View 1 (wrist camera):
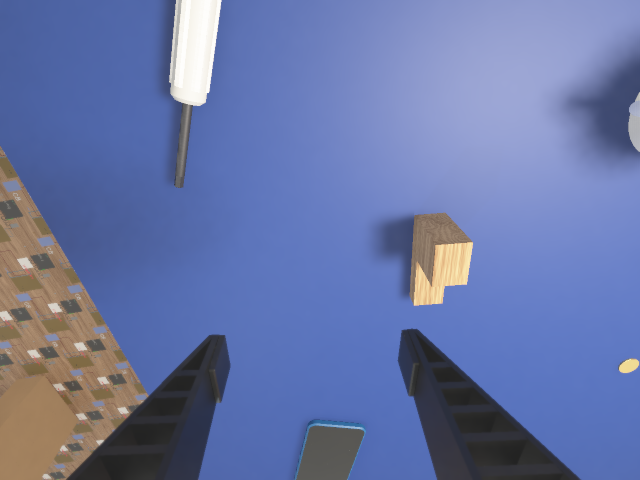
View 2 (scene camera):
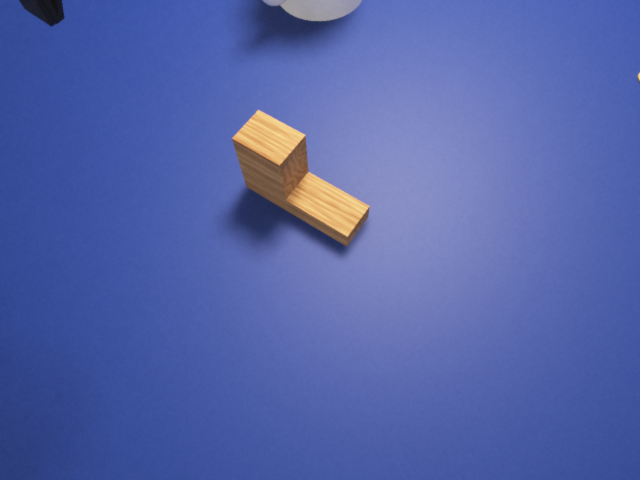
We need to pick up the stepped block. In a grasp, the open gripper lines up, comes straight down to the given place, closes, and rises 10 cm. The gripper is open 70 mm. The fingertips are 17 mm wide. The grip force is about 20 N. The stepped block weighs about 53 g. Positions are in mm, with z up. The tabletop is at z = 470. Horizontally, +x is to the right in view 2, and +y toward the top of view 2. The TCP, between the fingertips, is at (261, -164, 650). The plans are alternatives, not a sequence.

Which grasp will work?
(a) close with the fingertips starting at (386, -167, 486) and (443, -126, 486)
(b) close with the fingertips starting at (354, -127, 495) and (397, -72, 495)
(b)

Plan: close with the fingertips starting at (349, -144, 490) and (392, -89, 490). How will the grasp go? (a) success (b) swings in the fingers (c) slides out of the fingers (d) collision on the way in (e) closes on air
a

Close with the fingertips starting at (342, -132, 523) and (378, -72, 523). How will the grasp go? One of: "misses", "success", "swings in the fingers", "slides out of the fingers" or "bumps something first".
success

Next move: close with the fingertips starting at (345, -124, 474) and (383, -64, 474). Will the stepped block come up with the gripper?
Yes

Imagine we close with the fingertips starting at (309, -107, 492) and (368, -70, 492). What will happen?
A finger catches its edge, and pushes it aside.

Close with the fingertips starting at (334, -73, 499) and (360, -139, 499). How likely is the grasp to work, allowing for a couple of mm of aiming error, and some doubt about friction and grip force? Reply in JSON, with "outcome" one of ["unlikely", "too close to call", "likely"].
{"outcome": "unlikely"}

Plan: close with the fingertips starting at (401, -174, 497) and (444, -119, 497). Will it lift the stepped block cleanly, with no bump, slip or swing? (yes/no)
no

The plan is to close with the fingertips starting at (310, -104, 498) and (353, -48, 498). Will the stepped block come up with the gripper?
No

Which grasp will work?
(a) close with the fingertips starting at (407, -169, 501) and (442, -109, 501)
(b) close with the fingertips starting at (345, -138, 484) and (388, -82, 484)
(b)

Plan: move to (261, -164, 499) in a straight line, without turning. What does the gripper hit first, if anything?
Nothing
